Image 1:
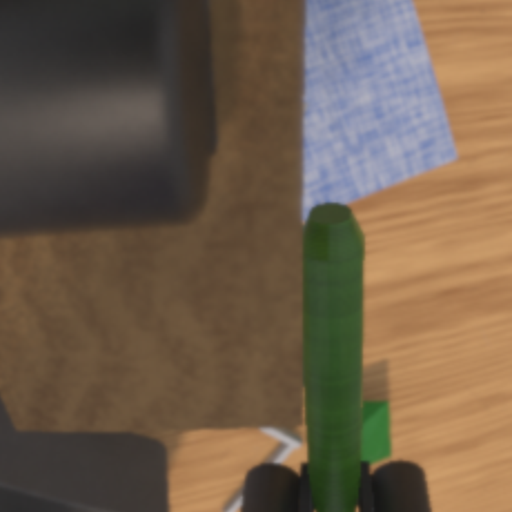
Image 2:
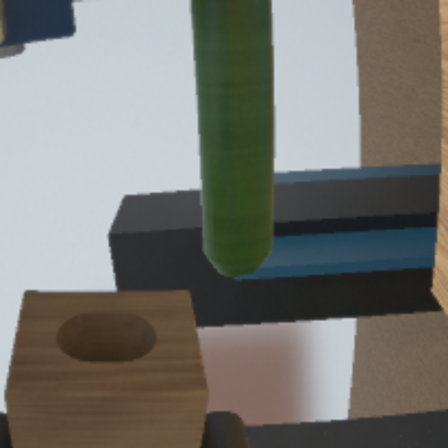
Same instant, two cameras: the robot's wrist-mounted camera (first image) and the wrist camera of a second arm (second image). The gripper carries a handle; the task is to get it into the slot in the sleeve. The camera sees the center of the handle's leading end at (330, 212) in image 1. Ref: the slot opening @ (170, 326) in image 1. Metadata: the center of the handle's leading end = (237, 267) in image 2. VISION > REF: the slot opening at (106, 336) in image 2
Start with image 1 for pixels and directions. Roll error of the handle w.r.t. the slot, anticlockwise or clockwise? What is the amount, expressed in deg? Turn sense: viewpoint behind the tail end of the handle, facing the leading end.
9° anticlockwise

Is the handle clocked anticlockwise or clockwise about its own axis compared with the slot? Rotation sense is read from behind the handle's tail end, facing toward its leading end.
anticlockwise

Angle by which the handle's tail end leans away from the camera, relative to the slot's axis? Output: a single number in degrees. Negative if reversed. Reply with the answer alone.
-6

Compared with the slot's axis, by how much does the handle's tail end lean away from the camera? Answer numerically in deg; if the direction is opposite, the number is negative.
-6

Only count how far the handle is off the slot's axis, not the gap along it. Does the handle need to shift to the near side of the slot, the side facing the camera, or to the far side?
near

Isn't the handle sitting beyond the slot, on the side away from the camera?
Yes
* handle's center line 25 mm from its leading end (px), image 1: (333, 368)
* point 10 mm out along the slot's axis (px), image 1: (183, 398)
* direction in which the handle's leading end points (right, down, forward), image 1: [-0.01, -0.85, -0.53]
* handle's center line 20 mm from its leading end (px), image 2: (237, 160)
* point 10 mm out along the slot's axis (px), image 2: (106, 280)
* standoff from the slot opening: 1 mm
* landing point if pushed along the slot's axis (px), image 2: (237, 270)
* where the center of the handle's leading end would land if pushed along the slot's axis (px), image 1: (330, 209)

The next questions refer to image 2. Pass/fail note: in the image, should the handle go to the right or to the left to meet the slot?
To the left
